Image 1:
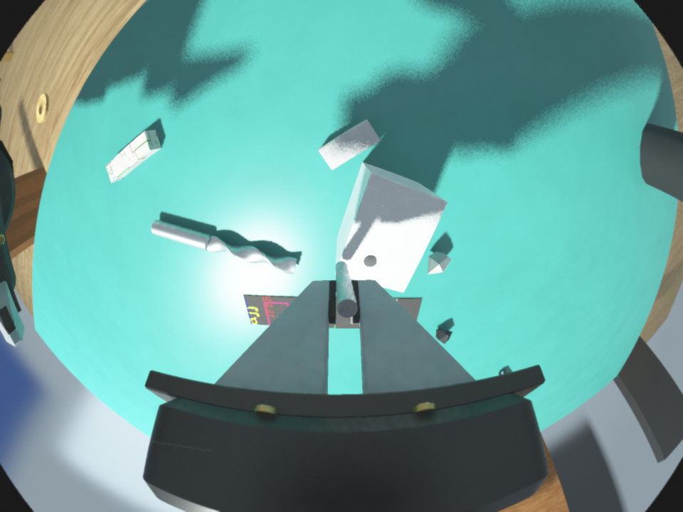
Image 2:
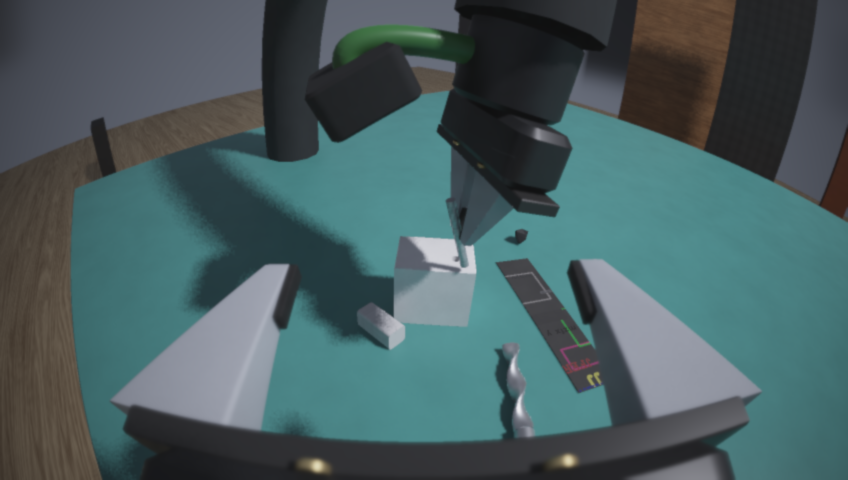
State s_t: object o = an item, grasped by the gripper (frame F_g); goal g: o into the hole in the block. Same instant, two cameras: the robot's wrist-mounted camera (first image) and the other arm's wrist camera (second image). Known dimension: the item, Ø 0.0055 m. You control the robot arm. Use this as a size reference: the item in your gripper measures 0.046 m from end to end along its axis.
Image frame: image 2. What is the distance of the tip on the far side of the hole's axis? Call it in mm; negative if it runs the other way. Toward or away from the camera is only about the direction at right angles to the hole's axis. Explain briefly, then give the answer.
Image 2: tip at (464, 265), hole at (456, 258)
Image 1: tip at (341, 267), hole at (370, 261)
Let g be the gap along the axis, d the offset away from image 2's camera, and s the offset to the right in image 2
s ≈ 5.8 mm
In image 2 it looks -3.2 mm out along the axis: 0.81 g + 0.58 d - 0.01 s = -3.2
In image 1 it looks -13.2 mm across the axis (right is positive): 0.8 d - 0.6 s = -13.2
Solving: g = 4.8 mm, d = -12.1 mm
So: -12.1
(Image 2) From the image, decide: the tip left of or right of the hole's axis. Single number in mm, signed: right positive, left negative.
+5.8
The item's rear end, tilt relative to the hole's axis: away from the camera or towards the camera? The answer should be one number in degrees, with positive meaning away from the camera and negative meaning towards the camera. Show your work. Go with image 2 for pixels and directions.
Tip at (464, 265)
30 mm back along its center line: (455, 224)
If it were straight, that would be at (470, 222)
The difference has a component of 1.9 px towards the camera
At about 0.89 px/mm, that's 1.9 / 0.89 = 2.1 mm
Its rear end leans asin(2.1 / 30) = 4° that way, so its tip points away from the camera
So: -4
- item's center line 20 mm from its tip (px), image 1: (343, 280)
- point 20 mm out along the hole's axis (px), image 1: (375, 285)
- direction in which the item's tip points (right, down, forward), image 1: [-0.03, -0.22, 0.97]
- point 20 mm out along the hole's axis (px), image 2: (459, 232)
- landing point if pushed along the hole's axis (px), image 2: (463, 271)
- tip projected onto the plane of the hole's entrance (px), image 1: (341, 261)
